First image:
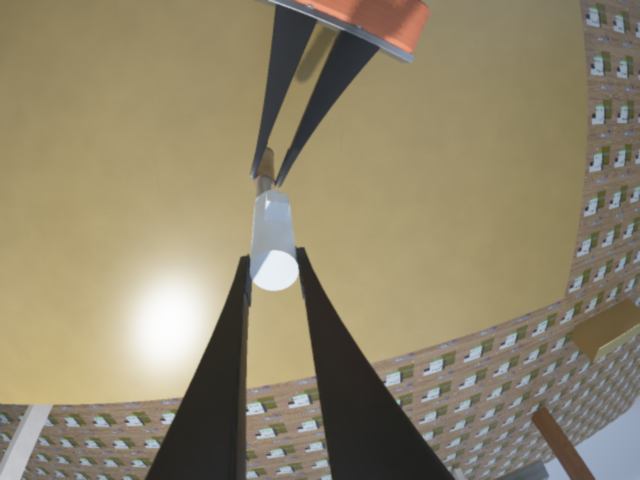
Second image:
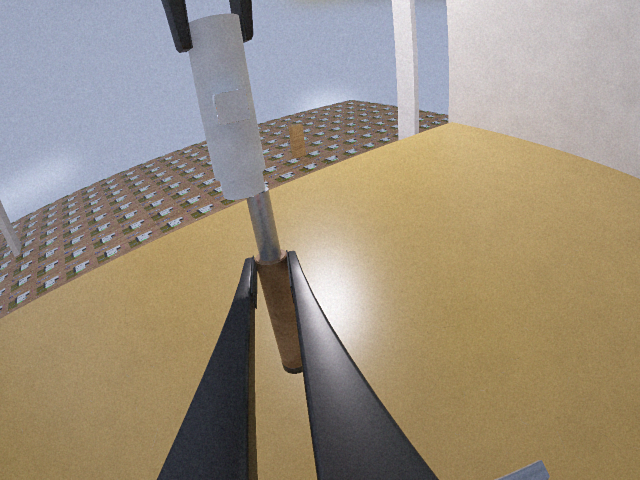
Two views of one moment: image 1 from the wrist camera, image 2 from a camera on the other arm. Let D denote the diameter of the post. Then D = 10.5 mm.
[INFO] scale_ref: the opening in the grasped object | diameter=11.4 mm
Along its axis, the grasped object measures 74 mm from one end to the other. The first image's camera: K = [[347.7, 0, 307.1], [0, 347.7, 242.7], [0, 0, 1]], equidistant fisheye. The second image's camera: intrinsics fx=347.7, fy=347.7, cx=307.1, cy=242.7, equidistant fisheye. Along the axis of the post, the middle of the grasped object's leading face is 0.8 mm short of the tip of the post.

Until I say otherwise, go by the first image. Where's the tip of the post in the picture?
(263, 202)
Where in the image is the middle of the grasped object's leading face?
(272, 203)
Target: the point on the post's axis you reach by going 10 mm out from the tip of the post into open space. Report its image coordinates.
(263, 209)
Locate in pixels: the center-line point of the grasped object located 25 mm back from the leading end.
(272, 221)
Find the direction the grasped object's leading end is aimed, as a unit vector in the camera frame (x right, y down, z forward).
[-0.10, -0.51, 0.85]
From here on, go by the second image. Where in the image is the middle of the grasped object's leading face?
(244, 192)
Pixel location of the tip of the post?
(256, 190)
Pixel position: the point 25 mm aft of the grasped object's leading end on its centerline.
(232, 136)
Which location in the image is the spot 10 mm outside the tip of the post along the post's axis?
(252, 169)
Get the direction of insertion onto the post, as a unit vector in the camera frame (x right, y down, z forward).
[0.14, 0.88, 0.45]
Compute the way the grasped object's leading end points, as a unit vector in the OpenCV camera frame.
[0.14, 0.88, 0.45]
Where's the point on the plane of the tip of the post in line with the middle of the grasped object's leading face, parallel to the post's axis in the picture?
(244, 194)
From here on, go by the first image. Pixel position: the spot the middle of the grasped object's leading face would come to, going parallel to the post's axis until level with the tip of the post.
(272, 202)
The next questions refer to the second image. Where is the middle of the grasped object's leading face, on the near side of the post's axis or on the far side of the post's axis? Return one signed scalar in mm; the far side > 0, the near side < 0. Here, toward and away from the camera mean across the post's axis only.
-0.9
